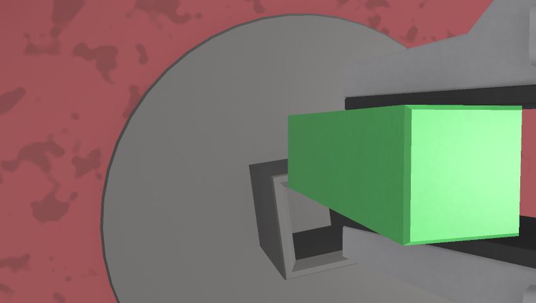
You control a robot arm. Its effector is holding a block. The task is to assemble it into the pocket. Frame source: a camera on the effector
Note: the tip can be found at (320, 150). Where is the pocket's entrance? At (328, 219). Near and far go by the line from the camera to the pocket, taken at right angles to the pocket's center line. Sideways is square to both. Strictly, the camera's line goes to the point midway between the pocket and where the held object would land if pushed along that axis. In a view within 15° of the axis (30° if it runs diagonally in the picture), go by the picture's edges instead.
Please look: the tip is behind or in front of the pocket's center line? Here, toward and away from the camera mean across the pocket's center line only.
in front

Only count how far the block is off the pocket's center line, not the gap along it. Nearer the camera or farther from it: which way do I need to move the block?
Farther from it.

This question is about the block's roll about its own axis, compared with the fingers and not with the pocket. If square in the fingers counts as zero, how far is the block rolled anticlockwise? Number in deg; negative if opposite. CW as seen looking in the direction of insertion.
0

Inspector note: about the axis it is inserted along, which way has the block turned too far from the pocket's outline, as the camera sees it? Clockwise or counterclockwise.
clockwise

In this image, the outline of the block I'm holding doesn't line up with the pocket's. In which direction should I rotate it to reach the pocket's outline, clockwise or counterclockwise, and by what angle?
Counterclockwise, 8°.

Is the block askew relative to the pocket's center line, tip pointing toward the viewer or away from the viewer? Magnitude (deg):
0°

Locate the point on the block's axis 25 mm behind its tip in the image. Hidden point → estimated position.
(368, 158)

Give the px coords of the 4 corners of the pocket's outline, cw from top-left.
(288, 189), (358, 176), (366, 247), (298, 262)

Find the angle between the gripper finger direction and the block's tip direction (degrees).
28°

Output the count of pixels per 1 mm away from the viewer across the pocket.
3.6

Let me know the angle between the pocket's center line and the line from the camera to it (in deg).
25°

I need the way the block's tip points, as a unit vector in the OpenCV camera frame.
[-0.24, -0.04, 0.97]

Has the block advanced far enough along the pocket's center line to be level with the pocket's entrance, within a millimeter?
yes

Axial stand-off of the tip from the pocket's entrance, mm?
0.7 mm

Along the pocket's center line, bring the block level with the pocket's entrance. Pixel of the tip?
(319, 150)

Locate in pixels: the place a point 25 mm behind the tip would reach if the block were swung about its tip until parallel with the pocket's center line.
(367, 158)
